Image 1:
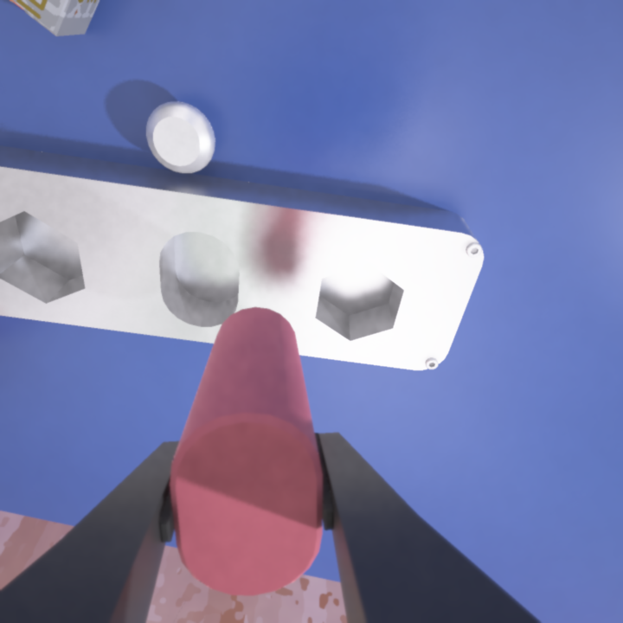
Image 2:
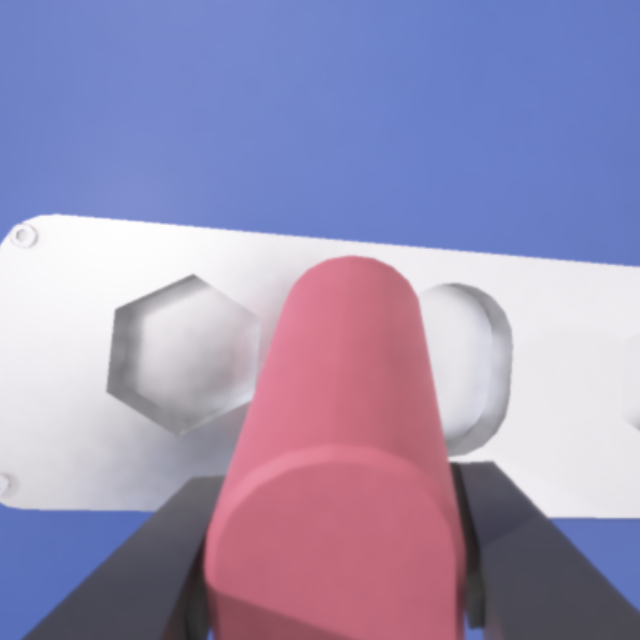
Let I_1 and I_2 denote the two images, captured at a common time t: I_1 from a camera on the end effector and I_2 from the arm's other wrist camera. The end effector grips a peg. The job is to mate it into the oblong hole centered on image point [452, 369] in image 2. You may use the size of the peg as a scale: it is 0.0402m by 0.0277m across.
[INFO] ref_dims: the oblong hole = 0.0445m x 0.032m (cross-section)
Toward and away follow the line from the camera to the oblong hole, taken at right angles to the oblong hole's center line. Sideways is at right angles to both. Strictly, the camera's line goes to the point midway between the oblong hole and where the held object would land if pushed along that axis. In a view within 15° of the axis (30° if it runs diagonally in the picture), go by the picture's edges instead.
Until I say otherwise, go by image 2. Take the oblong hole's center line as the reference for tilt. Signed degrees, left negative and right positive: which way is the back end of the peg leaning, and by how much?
-7°
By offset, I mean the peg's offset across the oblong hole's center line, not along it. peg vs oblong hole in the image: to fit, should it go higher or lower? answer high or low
low
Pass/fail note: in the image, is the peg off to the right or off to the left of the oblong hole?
Off to the left
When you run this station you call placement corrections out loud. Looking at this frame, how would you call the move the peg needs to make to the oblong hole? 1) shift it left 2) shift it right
2
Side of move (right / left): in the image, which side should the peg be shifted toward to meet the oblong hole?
Right
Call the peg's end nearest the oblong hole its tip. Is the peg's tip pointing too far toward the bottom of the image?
No
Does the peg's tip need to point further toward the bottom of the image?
Yes
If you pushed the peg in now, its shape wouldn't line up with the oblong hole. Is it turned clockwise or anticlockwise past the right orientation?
It's turned anticlockwise past it.
